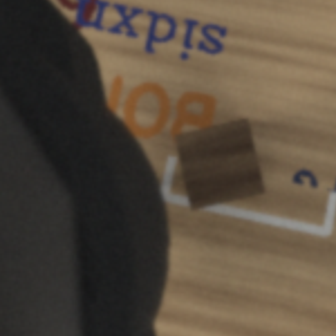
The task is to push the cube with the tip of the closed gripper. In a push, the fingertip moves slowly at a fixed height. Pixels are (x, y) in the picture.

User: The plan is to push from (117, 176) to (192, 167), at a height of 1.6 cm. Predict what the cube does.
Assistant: It slides along with almost no turn.
